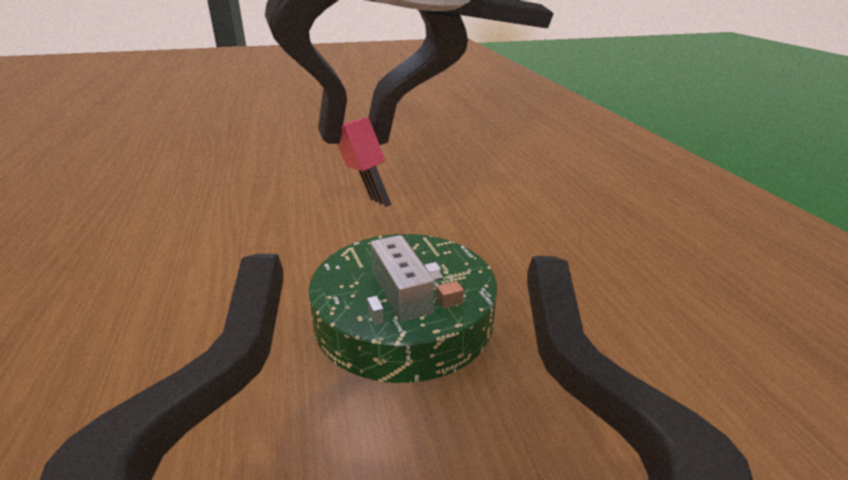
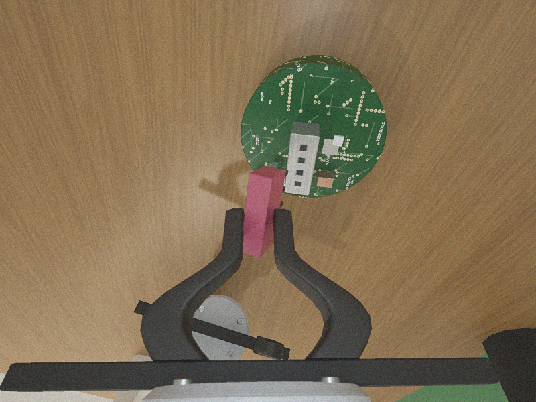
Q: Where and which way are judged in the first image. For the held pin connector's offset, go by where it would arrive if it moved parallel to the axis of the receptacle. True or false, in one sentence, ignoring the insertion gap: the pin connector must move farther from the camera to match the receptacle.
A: True, it must move farther from the camera.
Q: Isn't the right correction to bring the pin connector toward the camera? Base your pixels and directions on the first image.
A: No
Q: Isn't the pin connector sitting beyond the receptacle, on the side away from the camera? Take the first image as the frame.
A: No
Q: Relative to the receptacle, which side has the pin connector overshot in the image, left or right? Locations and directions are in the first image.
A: Left
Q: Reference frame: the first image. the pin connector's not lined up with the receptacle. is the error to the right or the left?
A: to the left
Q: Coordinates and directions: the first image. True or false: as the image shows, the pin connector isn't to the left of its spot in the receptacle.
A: False
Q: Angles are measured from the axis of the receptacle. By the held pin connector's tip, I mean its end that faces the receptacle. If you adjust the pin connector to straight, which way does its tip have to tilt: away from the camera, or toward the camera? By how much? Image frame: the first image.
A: Away from the camera, 14.6 degrees
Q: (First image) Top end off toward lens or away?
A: away
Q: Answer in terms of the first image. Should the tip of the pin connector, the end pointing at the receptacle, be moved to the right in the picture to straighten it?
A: No
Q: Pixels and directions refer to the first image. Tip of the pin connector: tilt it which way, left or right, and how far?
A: 19.9° to the left
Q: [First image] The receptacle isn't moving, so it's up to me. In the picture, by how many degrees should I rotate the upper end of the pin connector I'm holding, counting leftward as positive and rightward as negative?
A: -19.9°
